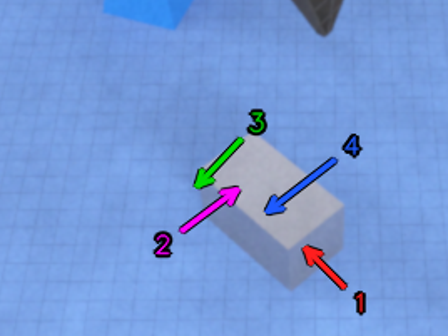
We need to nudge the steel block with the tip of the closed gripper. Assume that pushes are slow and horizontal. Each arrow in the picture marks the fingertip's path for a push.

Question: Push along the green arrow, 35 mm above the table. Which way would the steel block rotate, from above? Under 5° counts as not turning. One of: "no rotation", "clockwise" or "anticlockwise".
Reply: anticlockwise
